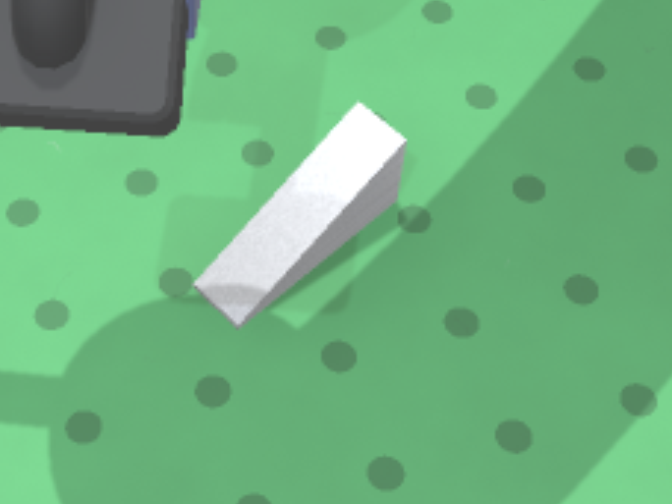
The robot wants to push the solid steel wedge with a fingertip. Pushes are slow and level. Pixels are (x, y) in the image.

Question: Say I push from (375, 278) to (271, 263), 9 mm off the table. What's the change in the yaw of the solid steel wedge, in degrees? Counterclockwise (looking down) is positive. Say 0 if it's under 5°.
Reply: -29
